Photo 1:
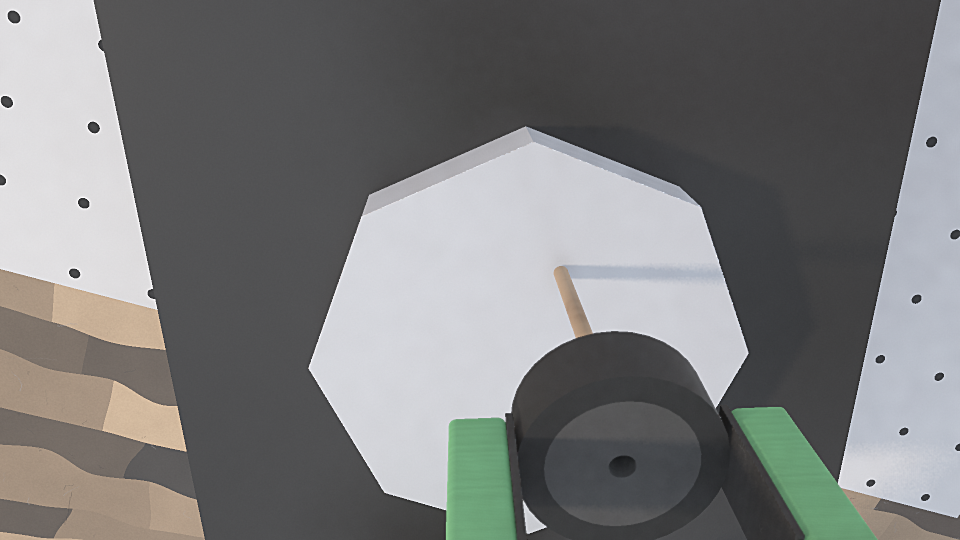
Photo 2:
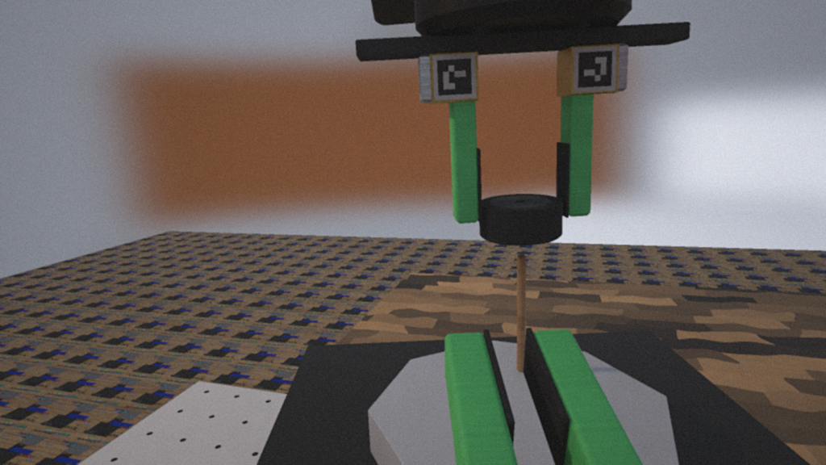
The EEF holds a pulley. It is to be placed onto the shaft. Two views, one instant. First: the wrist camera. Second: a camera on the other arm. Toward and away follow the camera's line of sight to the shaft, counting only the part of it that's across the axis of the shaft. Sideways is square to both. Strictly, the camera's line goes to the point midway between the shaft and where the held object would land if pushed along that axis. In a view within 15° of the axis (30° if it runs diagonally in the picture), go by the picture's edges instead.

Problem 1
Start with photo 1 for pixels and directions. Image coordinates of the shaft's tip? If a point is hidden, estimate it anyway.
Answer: (601, 382)

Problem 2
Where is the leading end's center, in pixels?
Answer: (606, 412)

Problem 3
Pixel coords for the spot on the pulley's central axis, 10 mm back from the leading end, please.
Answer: (618, 451)

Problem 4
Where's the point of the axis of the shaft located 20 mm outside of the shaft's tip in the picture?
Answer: (627, 451)

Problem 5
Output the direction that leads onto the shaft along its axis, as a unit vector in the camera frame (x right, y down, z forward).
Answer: [-0.04, -0.38, 0.92]

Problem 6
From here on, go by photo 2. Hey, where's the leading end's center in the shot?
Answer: (520, 234)

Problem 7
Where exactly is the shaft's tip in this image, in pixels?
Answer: (521, 254)

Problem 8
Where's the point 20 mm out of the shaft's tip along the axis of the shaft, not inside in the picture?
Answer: (522, 205)

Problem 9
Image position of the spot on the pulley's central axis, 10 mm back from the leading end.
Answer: (520, 210)

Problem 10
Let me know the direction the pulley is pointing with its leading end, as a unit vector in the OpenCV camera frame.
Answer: [0.06, 0.97, 0.25]

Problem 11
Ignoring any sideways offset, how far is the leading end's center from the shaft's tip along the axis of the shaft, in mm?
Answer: 8 mm

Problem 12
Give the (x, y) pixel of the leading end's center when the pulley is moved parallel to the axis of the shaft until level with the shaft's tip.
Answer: (520, 255)

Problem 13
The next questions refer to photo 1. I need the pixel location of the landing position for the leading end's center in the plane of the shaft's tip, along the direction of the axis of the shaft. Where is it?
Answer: (597, 385)

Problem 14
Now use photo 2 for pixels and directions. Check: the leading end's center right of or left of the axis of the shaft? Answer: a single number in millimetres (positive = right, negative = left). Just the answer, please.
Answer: -1

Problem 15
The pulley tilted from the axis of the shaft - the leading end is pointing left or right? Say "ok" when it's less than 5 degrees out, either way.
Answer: ok

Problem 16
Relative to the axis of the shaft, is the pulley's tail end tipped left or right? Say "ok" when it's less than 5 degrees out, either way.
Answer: ok

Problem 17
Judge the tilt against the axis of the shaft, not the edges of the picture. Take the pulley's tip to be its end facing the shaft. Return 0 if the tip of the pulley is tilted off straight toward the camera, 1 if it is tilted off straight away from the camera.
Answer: 1

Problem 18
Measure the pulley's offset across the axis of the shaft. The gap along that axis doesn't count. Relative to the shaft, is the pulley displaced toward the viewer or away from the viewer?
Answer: Toward the viewer

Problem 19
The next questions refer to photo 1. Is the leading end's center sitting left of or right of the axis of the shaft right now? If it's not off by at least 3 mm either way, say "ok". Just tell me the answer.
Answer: ok

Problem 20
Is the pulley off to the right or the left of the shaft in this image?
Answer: The left
